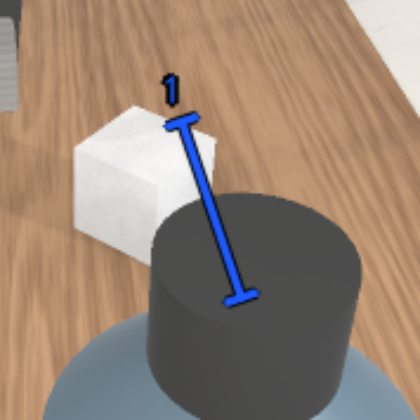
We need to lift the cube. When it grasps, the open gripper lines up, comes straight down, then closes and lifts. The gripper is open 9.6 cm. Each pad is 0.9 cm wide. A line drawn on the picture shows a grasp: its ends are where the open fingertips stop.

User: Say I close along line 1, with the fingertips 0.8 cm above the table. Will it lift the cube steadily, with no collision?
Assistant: No.
